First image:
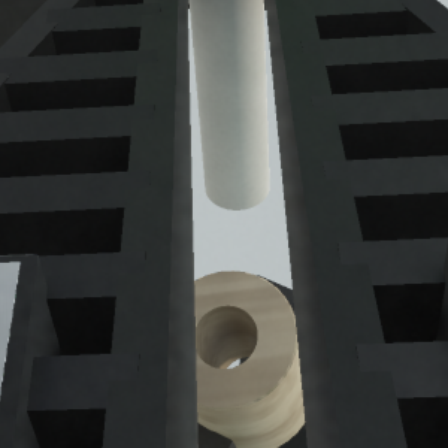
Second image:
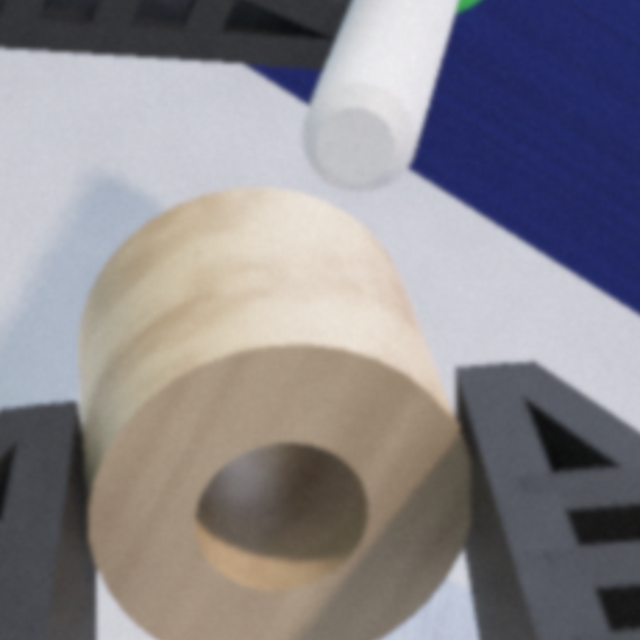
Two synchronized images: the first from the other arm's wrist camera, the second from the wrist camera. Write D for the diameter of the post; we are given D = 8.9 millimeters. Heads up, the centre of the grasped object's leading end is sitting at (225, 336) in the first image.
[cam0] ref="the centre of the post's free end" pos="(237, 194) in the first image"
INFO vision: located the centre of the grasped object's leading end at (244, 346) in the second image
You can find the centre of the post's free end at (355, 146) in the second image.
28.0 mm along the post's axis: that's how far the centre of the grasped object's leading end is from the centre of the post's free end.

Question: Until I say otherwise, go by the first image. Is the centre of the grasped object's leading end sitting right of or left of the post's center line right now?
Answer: Left

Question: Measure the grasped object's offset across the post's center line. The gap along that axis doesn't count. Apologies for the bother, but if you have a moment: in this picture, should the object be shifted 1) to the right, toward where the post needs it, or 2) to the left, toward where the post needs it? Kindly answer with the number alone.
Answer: 1

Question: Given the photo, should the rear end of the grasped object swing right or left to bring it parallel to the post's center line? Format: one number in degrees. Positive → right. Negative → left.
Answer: -9

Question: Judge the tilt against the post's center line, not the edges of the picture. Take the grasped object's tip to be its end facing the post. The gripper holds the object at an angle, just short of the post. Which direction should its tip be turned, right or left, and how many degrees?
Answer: Right, 9 degrees
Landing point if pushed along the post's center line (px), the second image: (313, 166)
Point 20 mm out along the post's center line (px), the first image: (243, 290)
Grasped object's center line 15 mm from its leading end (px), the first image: (243, 372)
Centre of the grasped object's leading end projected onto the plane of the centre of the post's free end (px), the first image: (215, 206)
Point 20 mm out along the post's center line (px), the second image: (313, 267)
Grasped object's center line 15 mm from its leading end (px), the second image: (270, 464)

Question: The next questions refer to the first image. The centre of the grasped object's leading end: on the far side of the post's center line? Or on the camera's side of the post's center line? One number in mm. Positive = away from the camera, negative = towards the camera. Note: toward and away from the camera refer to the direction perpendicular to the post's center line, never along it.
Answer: -2.0

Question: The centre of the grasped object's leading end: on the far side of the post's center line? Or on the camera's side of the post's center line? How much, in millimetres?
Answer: 2.0 mm to the camera's side

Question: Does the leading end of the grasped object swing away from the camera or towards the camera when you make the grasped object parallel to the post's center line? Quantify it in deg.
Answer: 14° away

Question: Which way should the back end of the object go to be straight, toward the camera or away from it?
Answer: Toward the camera, by 14°.
